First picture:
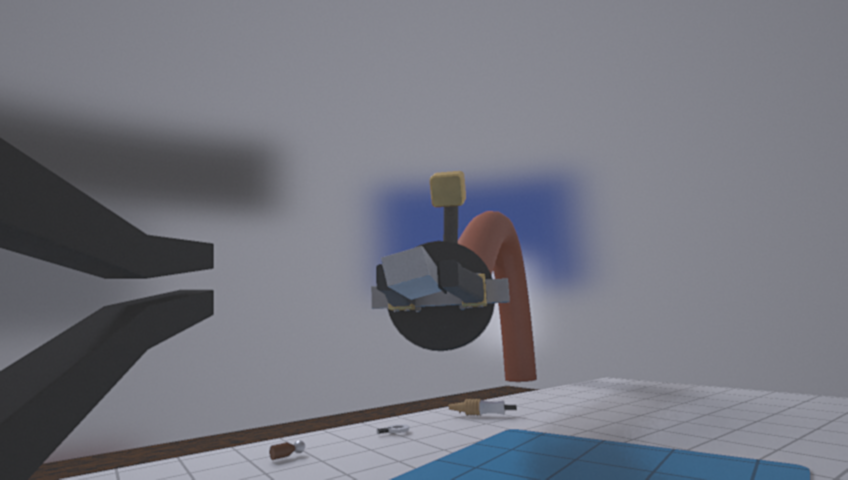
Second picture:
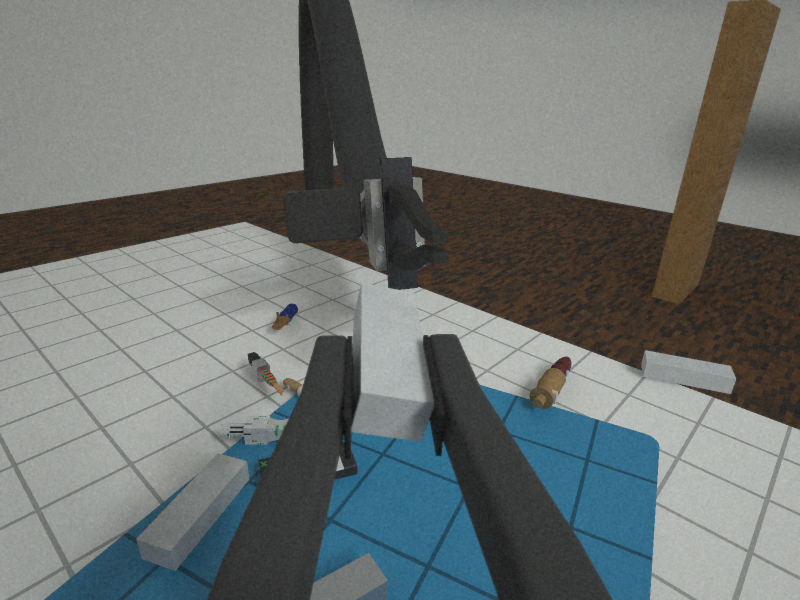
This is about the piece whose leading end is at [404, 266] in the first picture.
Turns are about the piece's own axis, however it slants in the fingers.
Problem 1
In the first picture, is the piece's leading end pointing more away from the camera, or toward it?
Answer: toward
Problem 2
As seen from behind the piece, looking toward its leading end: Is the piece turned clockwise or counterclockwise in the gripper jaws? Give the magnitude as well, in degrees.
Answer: clockwise, 12.6°
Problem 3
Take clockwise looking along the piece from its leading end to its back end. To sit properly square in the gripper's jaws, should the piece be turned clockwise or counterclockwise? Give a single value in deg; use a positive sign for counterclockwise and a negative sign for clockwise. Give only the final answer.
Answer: -12.6
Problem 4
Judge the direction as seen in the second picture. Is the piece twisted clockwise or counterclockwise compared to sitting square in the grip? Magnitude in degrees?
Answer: clockwise, 12.6°
